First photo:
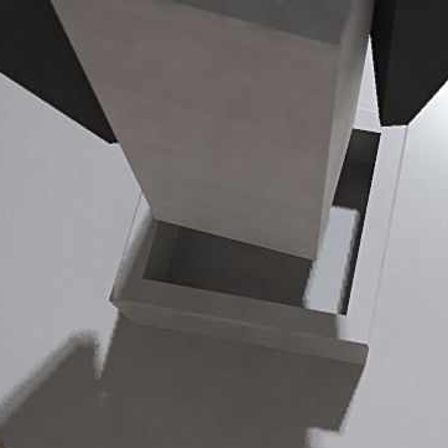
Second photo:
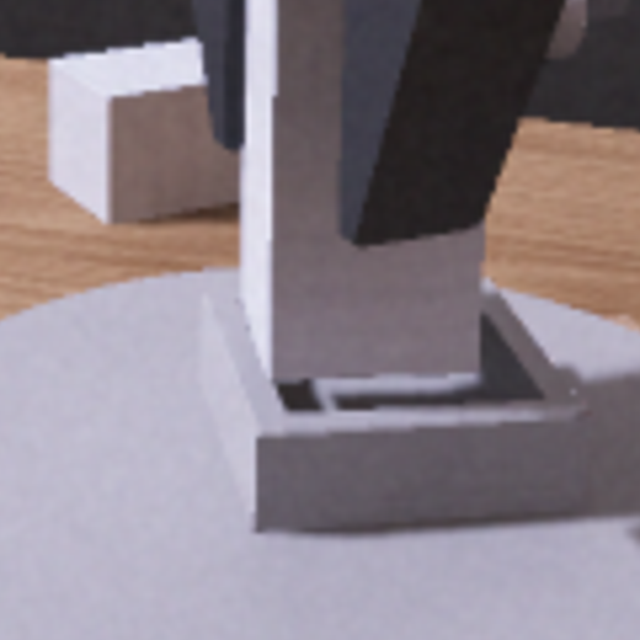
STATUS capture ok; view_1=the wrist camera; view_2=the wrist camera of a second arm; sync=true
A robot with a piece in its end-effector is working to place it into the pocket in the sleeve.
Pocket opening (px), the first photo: [266, 203]
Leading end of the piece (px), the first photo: [258, 168]
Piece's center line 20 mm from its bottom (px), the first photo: [250, 81]
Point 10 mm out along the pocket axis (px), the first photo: [258, 168]
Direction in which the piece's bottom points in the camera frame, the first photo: [-0.09, 0.27, 0.96]
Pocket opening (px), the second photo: [385, 348]
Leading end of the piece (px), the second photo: [354, 339]
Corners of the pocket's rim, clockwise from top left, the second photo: [238, 302], [470, 291], [546, 399], [286, 414]
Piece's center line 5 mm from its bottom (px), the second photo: [356, 295]
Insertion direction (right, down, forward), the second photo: [-0.03, 0.94, 0.33]
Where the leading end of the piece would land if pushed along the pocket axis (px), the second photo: [354, 357]
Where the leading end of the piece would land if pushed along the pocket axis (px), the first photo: [260, 175]
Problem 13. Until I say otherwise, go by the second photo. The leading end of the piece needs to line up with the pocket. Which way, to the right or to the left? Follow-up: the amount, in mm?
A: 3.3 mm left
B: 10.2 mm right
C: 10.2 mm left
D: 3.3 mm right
D
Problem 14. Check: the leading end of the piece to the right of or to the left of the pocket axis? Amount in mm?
3.3 mm left
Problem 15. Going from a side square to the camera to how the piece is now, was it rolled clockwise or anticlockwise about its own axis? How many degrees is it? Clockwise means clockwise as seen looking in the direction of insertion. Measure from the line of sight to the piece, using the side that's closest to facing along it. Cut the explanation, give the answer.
10.9° anticlockwise
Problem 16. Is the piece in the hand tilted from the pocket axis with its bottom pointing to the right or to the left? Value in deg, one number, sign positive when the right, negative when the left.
+1.2
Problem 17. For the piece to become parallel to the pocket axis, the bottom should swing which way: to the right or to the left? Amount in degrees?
1.2° left
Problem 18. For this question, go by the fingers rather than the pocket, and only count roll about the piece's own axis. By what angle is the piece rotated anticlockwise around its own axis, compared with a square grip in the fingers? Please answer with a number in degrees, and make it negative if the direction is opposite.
-18.4
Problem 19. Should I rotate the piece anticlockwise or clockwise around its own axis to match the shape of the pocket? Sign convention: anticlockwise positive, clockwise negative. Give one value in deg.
+3.3
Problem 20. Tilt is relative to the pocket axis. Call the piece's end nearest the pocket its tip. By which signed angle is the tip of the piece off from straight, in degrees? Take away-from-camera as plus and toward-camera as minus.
-3.8°
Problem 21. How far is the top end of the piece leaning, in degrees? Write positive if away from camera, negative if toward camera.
+3.8°
